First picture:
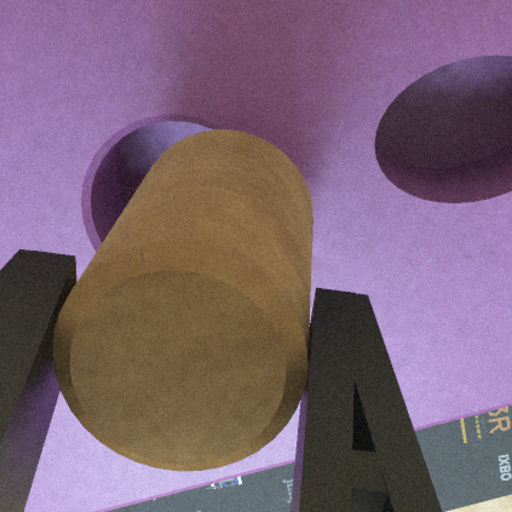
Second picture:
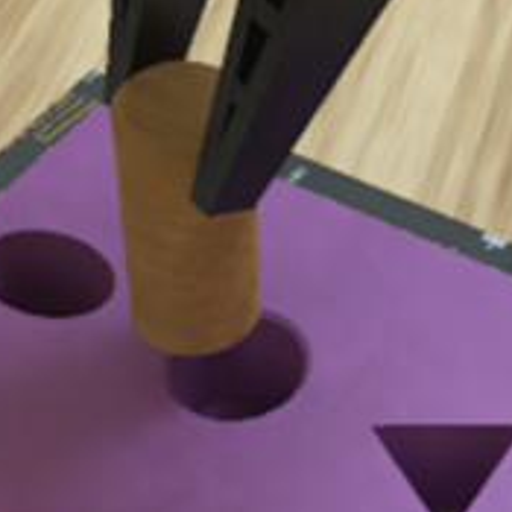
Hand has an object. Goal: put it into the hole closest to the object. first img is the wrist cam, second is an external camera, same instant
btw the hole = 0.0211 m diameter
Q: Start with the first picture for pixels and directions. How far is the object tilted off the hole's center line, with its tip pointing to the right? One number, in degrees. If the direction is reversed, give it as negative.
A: 1
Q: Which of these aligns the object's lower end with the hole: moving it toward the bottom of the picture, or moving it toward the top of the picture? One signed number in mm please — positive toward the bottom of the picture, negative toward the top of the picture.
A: 1.6
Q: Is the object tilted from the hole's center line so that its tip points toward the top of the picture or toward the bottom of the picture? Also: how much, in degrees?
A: 2 deg up
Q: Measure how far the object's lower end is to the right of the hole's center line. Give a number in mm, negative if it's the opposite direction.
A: 6.6
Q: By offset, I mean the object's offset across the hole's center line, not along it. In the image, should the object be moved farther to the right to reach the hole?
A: No
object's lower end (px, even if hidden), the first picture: (228, 211)
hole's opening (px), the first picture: (178, 209)
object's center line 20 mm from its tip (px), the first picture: (210, 269)
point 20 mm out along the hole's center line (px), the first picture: (156, 258)
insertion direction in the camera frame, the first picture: [-0.08, -0.37, 0.93]
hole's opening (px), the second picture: (236, 362)
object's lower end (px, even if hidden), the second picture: (196, 313)
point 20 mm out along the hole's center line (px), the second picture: (226, 272)
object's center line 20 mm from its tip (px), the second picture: (190, 219)
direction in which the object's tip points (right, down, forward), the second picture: [-0.05, 0.77, 0.63]
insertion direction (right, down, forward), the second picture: [-0.01, 0.77, 0.63]
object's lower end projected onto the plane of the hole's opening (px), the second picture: (200, 345)
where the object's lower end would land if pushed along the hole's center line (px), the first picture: (232, 196)
